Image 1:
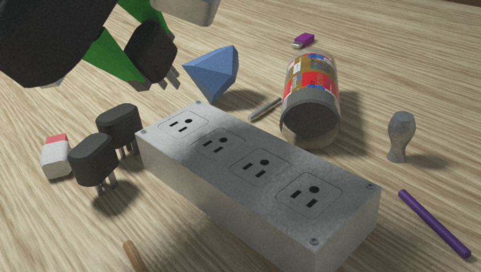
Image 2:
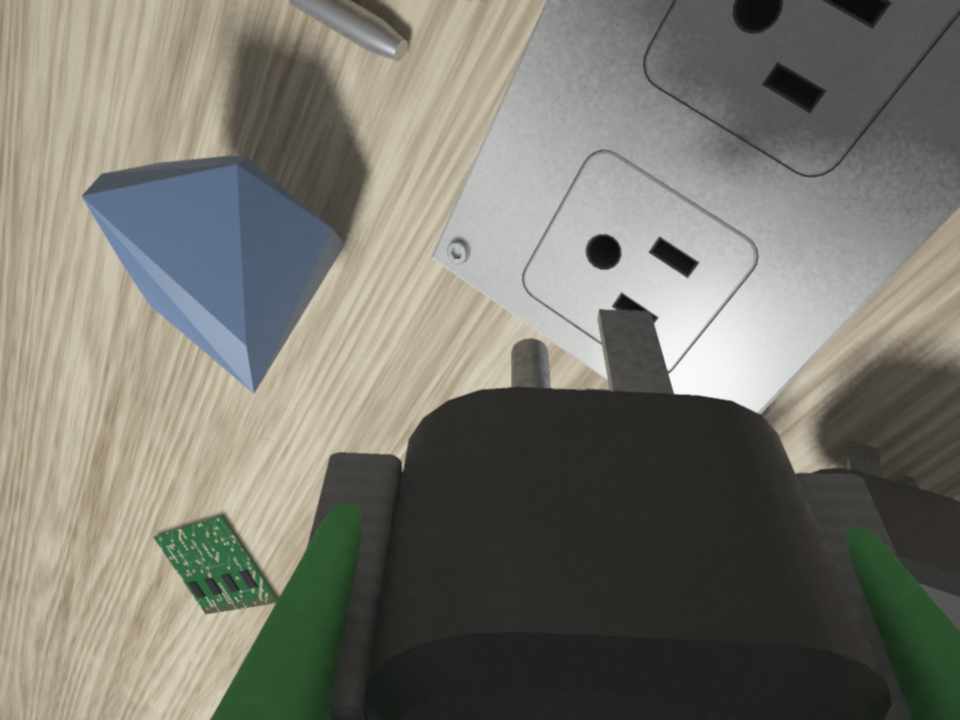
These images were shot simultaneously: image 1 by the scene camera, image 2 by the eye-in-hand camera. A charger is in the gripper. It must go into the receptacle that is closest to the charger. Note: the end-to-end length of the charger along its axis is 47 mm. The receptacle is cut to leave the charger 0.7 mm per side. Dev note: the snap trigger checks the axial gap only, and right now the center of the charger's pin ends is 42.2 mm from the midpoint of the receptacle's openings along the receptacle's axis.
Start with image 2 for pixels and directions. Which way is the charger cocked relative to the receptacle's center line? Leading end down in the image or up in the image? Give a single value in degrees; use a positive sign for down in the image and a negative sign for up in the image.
-12
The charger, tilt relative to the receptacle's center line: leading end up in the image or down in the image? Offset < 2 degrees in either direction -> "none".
Up
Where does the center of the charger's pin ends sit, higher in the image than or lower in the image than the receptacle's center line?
Higher
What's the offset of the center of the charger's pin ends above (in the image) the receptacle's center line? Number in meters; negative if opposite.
0.0020
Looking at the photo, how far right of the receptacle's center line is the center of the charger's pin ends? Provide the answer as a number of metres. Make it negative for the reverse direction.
0.0035
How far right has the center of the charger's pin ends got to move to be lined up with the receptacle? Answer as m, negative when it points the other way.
-0.0035
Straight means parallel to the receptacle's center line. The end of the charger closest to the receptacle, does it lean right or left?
It leans left.
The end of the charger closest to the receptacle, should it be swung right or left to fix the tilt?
It should be swung right.
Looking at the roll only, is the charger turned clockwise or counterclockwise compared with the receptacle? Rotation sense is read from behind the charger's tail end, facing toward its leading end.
Counterclockwise
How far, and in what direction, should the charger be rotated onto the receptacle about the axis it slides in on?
22 degrees clockwise
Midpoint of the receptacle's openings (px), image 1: (183, 123)
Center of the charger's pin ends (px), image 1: (174, 81)
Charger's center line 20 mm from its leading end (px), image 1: (160, 64)
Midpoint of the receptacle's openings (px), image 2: (630, 269)
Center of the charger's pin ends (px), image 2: (575, 352)
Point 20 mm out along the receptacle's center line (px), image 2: (598, 306)
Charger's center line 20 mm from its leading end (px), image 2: (589, 470)
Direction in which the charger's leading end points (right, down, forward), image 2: [0.03, -0.62, 0.78]
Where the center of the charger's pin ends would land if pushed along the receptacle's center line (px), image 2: (650, 261)
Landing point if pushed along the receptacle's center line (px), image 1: (183, 126)
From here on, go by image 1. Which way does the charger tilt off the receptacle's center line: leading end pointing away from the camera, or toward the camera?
Away
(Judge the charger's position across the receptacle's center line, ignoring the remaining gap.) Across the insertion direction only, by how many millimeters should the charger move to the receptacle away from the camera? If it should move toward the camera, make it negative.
+4.1 mm
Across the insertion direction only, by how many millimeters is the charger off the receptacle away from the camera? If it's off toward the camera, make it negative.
-4.1 mm
